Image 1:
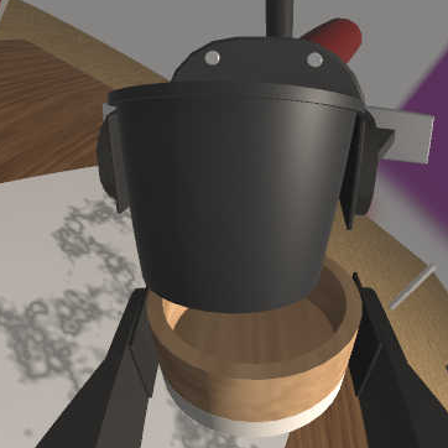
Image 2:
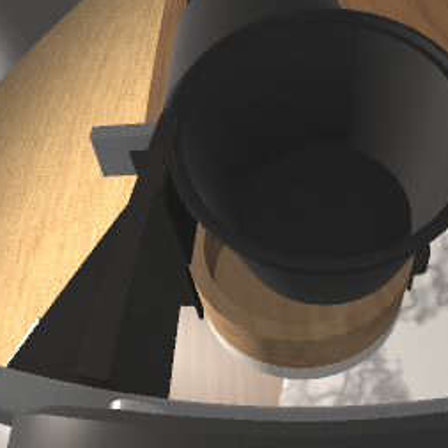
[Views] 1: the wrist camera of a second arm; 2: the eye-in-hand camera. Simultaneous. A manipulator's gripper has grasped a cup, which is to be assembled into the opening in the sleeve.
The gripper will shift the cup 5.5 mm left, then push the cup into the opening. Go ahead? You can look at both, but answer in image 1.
Not yet. That move goes the wrong way. Swing the cup's tail end 2.5° left and 12.2° closer to the camera, pivoting on its leading end. Move the cup 5.5 mm right. Then push it straight in.
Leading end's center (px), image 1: (230,268)
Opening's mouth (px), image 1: (254,292)
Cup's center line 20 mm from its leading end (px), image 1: (233,180)
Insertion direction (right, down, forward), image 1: [0.00, 0.86, 0.50]
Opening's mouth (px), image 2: (300,239)
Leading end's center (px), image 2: (325,218)
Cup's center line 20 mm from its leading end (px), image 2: (325,172)
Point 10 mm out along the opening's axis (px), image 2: (298,211)
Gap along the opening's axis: 6.7 mm
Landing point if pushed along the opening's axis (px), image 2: (324,236)
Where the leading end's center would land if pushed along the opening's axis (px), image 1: (231,291)
